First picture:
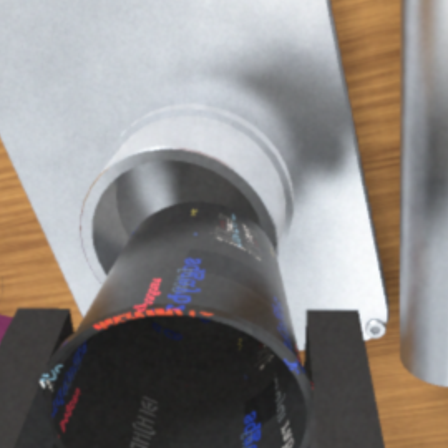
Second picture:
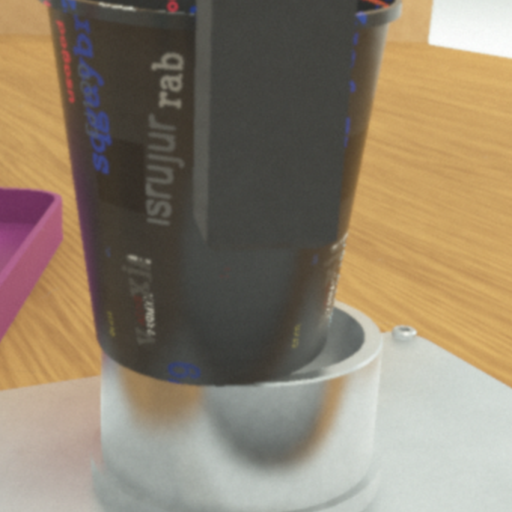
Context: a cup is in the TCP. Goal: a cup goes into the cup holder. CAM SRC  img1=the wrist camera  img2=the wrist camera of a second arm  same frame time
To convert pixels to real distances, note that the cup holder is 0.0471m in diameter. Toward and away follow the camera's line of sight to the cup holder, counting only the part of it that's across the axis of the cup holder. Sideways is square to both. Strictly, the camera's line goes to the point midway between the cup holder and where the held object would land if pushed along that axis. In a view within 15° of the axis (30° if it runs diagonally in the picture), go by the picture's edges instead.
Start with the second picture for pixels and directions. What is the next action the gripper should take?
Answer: Swing the cup's back end 6° to the far side, pivoting on its leading end. Shift the cup 6 mm right and 8 mm to the far side. Then push it straight in.

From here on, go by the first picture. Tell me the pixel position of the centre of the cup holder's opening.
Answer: (178, 244)

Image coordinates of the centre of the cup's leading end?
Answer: (200, 273)

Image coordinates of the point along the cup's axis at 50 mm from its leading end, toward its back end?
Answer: (183, 394)

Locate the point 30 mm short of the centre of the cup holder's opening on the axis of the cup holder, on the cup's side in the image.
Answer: (152, 303)

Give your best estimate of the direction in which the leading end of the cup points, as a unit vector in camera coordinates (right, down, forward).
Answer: [0.00, -0.58, 0.82]

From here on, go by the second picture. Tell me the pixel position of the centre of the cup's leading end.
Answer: (212, 328)

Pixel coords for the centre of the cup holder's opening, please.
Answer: (243, 326)

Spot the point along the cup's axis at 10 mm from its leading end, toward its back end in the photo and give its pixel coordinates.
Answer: (213, 278)

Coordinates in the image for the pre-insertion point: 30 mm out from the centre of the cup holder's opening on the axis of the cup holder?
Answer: (250, 172)

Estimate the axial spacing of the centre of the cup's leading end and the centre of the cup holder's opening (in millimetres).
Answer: 2 mm

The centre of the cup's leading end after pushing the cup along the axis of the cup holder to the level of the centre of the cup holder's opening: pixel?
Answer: (212, 340)

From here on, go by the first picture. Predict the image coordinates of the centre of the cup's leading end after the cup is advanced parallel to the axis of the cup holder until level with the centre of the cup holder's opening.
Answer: (202, 269)
